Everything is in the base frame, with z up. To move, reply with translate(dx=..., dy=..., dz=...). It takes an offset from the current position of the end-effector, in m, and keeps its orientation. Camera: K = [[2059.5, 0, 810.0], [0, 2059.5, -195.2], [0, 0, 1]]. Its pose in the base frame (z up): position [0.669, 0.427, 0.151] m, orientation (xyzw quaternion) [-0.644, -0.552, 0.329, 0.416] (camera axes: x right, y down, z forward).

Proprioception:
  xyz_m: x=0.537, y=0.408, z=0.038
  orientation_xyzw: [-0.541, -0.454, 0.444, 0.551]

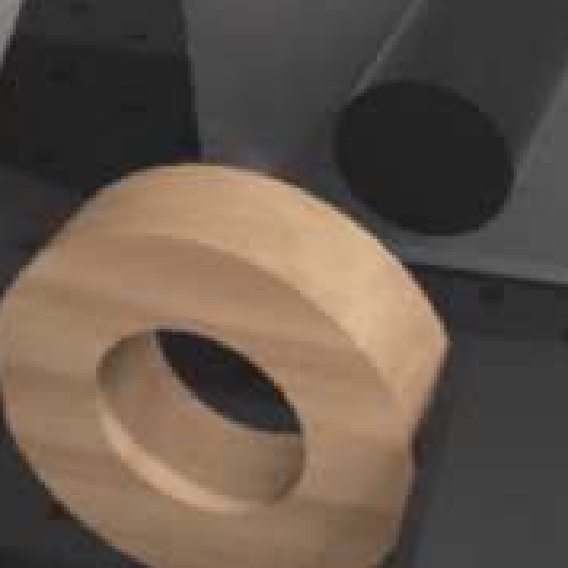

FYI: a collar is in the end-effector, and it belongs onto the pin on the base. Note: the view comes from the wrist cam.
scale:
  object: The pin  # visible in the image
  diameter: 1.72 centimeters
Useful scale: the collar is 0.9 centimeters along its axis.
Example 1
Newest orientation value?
[-0.541, -0.454, 0.444, 0.551]
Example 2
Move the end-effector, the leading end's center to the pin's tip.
translate(dx=-0.024, dy=0.013, dz=0.000)
